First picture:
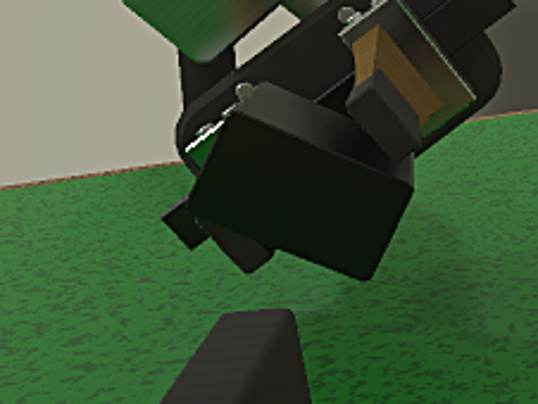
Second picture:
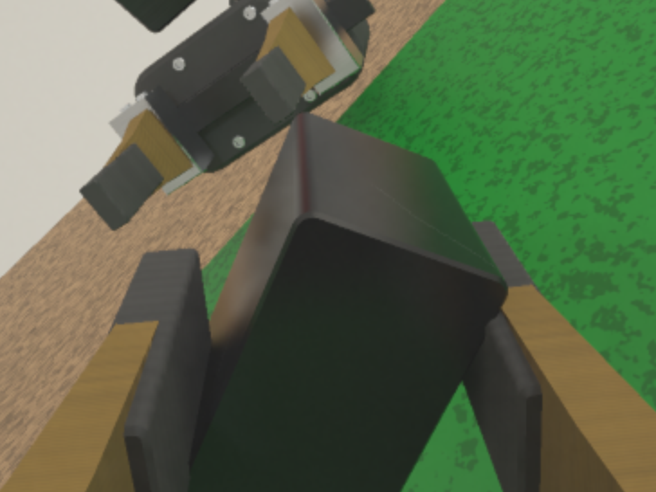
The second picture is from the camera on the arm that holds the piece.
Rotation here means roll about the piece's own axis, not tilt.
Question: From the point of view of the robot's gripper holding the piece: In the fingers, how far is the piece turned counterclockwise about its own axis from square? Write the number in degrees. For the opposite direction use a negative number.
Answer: -27
